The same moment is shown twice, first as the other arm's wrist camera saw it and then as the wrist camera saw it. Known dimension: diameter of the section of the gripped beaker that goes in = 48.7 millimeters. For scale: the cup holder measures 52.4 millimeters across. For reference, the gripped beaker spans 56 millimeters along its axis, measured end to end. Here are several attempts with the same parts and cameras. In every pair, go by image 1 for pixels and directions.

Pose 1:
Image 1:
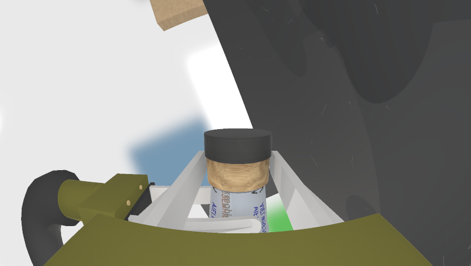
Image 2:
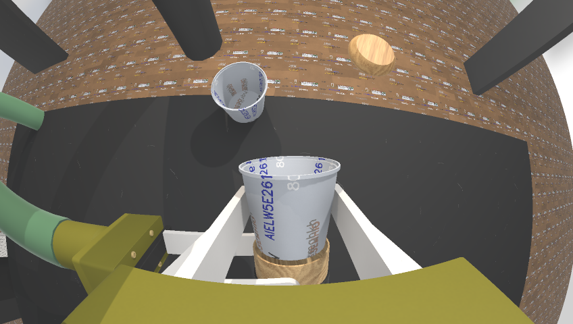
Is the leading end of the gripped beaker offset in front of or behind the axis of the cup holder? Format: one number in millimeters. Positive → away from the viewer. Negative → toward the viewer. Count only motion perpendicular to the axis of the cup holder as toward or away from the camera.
0.0
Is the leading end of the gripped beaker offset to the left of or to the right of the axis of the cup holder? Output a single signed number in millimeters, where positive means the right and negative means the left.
0.0
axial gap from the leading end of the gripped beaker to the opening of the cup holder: 2.7 mm

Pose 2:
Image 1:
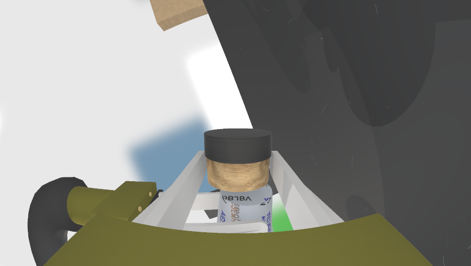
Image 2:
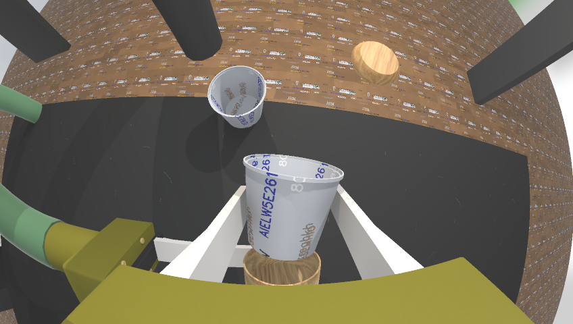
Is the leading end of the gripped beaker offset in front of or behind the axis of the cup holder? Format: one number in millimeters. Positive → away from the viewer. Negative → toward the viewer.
1.3
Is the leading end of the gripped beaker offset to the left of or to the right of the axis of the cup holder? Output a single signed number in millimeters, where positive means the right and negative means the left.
7.7
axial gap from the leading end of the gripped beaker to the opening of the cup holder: 12.5 mm

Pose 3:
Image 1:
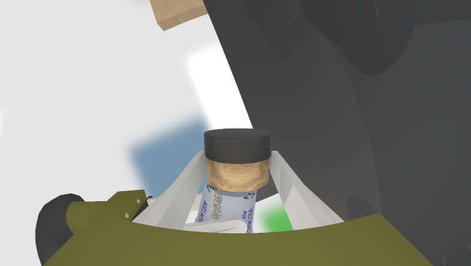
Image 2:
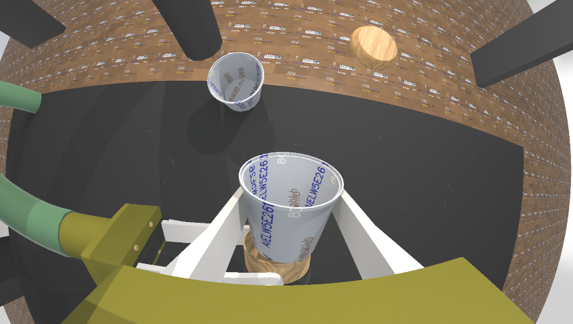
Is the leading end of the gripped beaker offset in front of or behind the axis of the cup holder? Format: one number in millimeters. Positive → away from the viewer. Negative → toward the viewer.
4.5
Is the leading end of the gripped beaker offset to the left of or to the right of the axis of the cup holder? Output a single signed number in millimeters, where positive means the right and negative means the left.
-5.9
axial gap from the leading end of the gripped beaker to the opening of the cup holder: 7.2 mm

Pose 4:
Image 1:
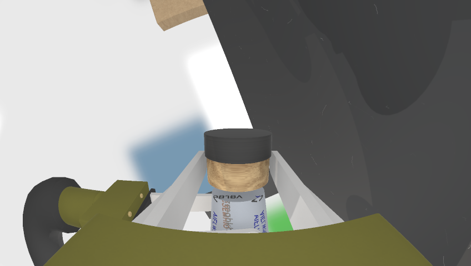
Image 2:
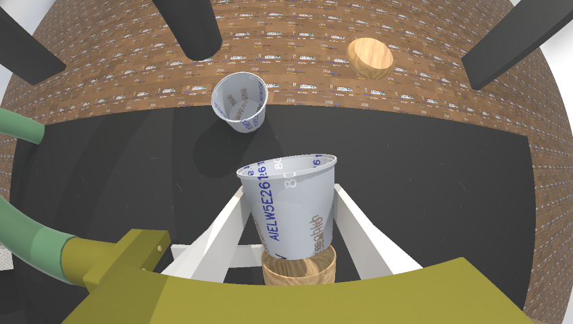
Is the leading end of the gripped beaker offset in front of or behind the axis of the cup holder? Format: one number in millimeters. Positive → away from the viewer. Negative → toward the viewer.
0.0
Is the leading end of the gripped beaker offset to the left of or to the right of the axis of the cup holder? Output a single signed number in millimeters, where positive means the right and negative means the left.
0.0
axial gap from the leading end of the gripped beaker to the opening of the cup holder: 12.7 mm

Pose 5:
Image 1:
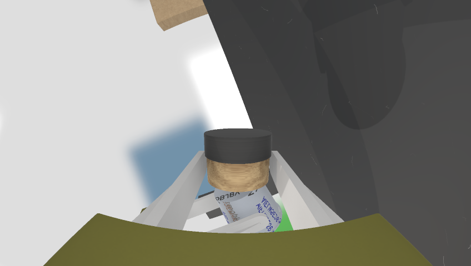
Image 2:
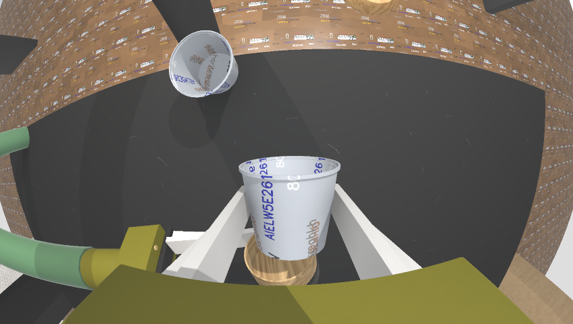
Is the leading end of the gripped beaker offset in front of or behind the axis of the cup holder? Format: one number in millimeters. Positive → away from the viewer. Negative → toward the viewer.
10.8
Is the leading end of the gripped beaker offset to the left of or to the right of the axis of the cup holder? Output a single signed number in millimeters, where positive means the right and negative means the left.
-1.8
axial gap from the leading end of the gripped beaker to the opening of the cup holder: 11.4 mm
